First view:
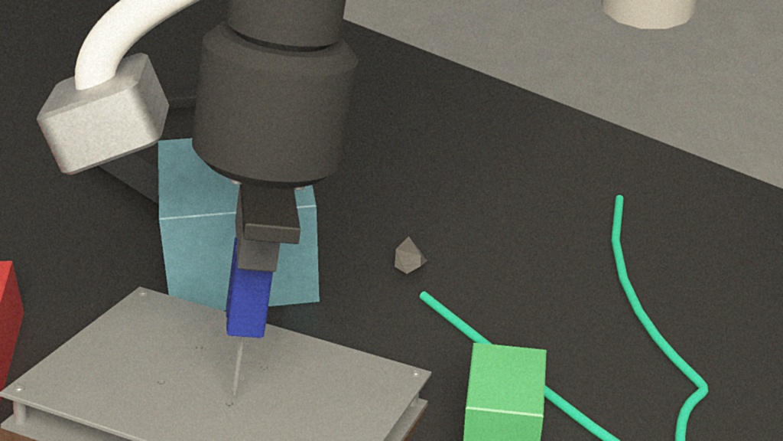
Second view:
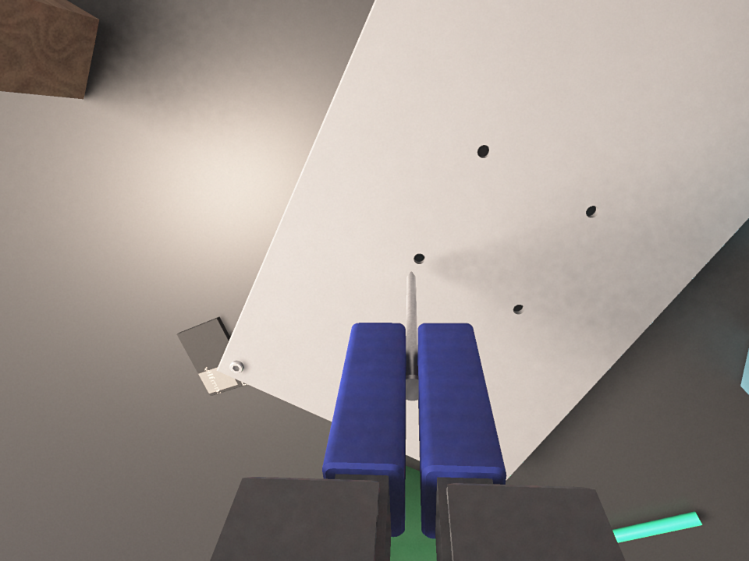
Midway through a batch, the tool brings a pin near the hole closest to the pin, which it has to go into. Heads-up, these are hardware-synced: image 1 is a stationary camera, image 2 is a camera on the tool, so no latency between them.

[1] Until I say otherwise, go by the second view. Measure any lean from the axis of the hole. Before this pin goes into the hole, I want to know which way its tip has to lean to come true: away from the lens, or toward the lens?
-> Away from the lens
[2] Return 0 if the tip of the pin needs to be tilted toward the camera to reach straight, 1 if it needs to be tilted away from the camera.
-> 1
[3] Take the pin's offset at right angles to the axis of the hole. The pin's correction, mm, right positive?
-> 2.2 mm
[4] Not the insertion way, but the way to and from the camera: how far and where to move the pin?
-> 1.6 mm closer to the camera
